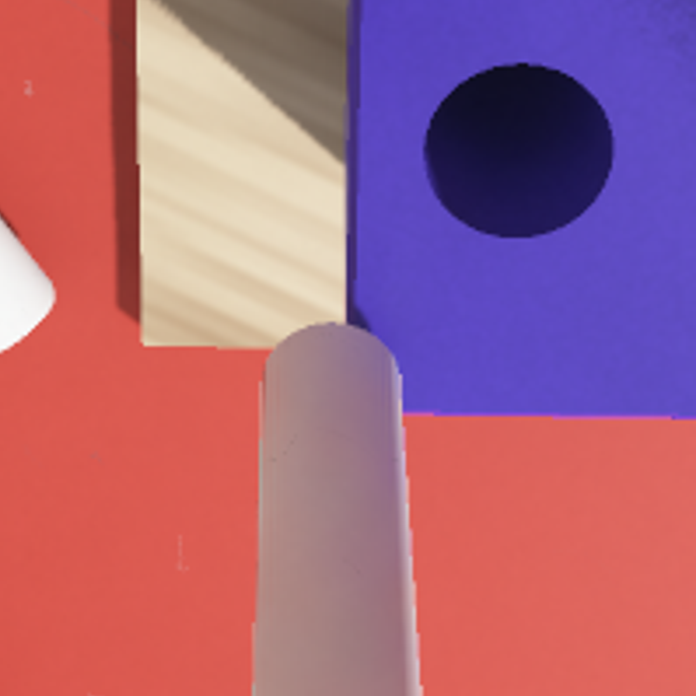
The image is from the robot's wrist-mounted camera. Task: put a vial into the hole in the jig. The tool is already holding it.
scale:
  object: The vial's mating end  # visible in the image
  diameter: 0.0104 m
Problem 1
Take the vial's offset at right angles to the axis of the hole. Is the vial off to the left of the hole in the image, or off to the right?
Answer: It's off to the left.
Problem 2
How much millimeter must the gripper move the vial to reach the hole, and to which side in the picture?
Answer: 14.9 mm to the right
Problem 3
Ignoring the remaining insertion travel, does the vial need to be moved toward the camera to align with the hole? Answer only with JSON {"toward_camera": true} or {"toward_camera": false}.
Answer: {"toward_camera": true}
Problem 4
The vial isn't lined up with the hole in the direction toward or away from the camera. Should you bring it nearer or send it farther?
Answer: Nearer
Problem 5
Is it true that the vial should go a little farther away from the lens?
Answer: No
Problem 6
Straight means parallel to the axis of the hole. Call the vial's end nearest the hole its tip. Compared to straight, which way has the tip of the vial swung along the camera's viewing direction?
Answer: Toward the camera
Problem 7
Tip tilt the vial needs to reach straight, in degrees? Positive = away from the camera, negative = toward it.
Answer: +3.0°
